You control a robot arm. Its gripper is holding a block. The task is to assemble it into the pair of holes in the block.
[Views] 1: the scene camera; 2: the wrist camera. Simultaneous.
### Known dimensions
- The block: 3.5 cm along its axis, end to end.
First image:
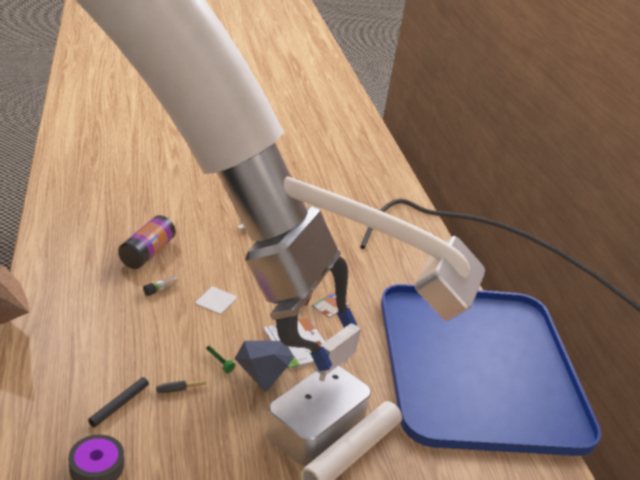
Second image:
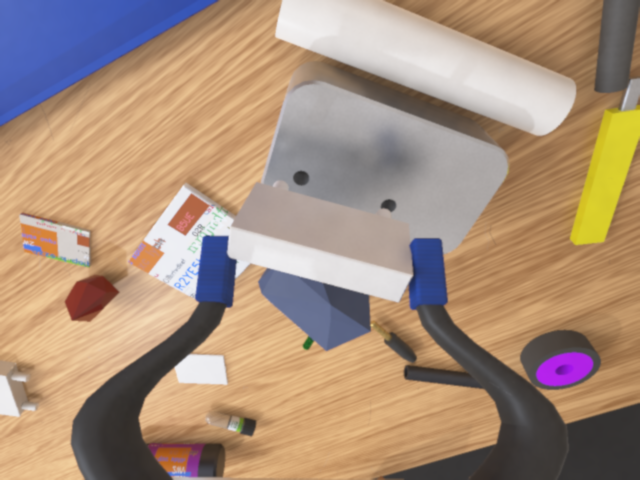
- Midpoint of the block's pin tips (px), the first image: [333, 370]
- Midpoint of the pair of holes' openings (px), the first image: [322, 386]
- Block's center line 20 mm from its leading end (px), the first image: [337, 351]
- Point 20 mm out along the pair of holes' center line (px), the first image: [325, 369]
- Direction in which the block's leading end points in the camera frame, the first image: [-0.17, 0.87, 0.45]
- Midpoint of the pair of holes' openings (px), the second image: [345, 192]
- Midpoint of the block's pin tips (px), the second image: [332, 200]
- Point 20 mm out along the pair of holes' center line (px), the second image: [348, 220]
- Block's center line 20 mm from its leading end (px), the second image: [325, 234]
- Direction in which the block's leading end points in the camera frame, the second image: [0.13, -0.59, 0.80]
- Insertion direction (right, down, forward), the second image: [0.01, -0.58, 0.81]
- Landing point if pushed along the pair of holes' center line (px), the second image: [332, 178]
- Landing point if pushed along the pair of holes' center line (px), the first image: [330, 385]

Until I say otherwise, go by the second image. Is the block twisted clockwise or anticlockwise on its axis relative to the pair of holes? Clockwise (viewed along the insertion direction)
Anticlockwise

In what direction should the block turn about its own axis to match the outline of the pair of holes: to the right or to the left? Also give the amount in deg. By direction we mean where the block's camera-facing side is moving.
Right, 6°

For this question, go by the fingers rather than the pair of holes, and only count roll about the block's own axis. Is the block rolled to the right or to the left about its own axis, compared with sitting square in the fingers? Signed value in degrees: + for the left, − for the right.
-12

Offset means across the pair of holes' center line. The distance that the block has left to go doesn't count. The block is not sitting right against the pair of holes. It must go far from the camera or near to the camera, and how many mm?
Far from the camera, by 6 mm.

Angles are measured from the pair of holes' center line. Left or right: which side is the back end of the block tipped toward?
Left

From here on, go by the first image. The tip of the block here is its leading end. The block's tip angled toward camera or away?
toward

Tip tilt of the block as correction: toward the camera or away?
As correction, the tip should be tilted 7° away from the camera.

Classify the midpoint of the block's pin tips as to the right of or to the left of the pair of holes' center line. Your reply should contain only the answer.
Right

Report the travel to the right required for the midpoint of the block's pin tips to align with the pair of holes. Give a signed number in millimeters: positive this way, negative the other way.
-7
